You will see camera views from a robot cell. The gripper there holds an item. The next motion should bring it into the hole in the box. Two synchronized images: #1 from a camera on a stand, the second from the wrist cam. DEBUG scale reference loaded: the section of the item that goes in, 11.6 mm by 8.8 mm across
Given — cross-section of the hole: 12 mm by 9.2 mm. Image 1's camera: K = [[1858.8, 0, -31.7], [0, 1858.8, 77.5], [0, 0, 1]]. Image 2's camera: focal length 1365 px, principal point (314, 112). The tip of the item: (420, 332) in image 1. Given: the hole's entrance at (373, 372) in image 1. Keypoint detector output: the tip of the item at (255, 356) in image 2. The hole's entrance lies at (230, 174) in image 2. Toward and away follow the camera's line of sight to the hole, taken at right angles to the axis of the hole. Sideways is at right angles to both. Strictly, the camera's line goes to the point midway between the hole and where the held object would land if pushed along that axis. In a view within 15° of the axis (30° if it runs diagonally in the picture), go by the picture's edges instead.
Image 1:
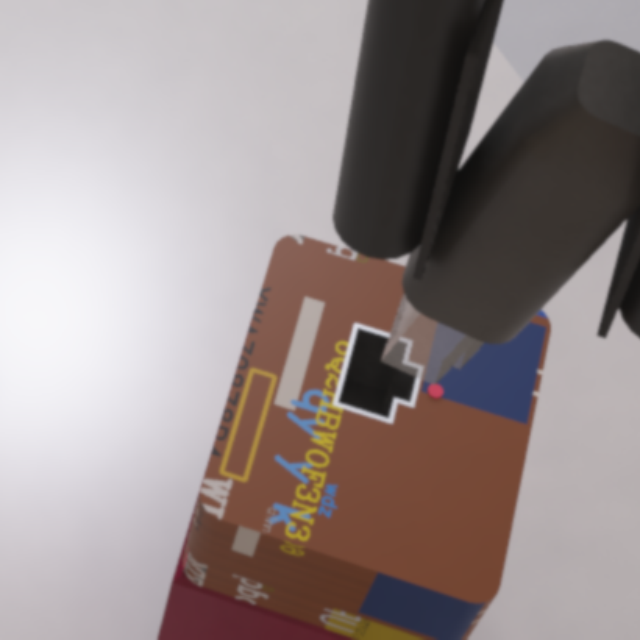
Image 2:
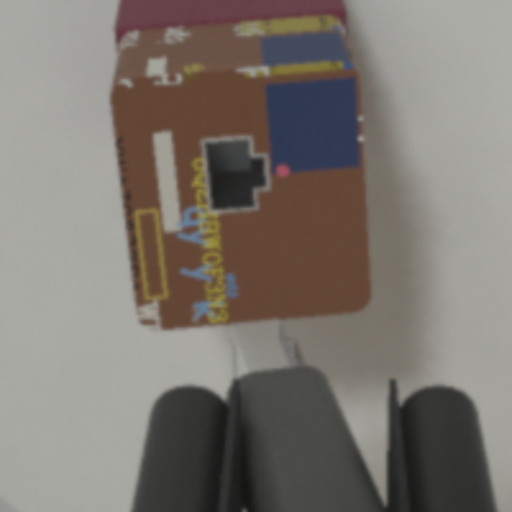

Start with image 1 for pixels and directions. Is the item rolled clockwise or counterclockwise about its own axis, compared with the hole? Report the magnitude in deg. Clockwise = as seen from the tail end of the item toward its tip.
Clockwise, 4°
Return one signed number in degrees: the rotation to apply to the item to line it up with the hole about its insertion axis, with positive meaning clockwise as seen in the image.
-4
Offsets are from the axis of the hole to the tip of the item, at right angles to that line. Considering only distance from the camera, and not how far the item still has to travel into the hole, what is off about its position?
It is too close to the camera
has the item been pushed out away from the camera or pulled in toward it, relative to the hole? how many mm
pulled in toward the camera, 12.2 mm
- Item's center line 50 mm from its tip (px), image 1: (606, 112)
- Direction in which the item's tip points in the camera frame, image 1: [-0.15, 0.53, 0.84]
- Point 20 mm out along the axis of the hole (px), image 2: (232, 229)
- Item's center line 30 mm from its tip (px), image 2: (302, 484)
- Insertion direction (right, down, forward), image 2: [-0.07, -0.36, 0.93]
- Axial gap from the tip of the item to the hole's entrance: 35.3 mm
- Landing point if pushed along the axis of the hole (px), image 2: (248, 243)
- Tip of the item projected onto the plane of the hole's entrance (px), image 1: (366, 458)
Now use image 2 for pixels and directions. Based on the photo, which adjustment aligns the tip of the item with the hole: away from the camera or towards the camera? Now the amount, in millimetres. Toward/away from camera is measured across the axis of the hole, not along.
Towards, 12.4 mm
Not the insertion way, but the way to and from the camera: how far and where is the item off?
12.4 mm too far from the camera
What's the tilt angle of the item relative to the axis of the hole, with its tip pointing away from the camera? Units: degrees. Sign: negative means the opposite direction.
0
